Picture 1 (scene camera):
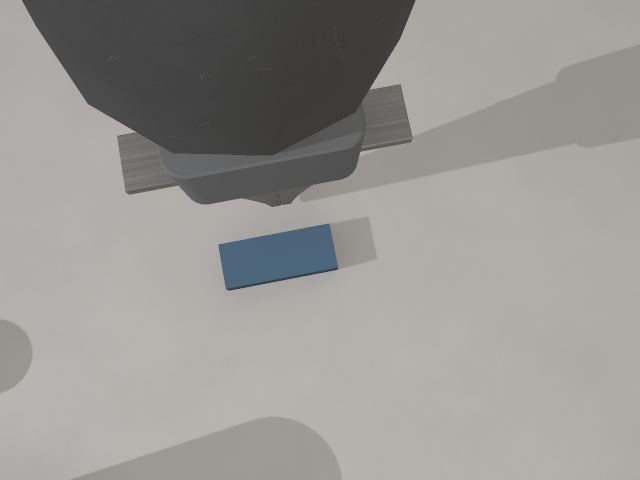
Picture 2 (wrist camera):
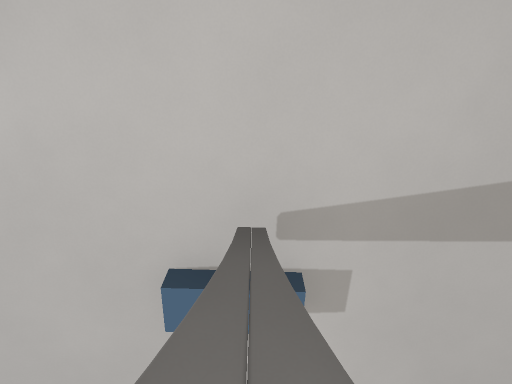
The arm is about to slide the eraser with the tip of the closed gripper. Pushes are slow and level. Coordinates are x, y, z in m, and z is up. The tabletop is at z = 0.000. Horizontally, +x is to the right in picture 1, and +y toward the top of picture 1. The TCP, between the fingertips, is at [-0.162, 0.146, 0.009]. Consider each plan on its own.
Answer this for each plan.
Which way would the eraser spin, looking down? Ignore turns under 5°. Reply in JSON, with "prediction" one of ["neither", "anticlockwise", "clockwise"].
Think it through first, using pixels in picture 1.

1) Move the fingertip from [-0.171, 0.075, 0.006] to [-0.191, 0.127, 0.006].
Center of mass: [278, 257]
Path: [261, 330] to [224, 229]
Looking along the push, its line passes 0.022 m left of the center of mass.
Pushing on the left turns it clockwise.
Answer: {"prediction": "clockwise"}

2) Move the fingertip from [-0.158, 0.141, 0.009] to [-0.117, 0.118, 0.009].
Center of mass: [278, 257]
Path: [287, 203] to [364, 245]
Looking along the push, its line passes 0.027 m left of the center of mass.
Pushing on the left turns it clockwise.
Answer: {"prediction": "clockwise"}

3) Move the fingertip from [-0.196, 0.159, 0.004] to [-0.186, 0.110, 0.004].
Center of mass: [278, 257]
Path: [217, 172] to [233, 262]
Looking along the push, its line passes 0.024 m right of the center of mass.
Pushing on the right turns it counterclockwise.
Answer: {"prediction": "anticlockwise"}
